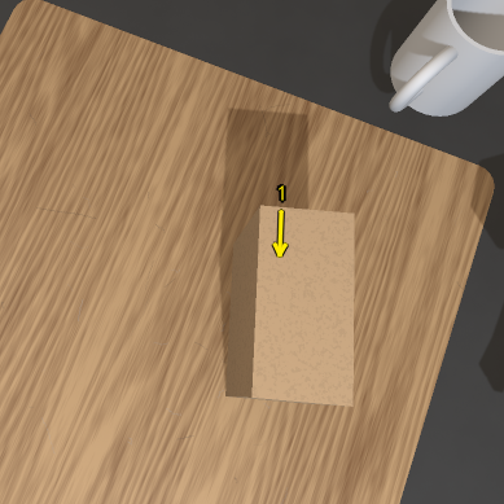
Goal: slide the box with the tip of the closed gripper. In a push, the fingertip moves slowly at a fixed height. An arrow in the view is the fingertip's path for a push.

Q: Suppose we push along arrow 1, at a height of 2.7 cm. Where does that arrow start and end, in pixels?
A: From (281, 211) to (279, 254)

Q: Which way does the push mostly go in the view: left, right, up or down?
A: down

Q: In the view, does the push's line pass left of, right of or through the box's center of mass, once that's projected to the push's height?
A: Through it

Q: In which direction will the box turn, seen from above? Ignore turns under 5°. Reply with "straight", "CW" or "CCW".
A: straight
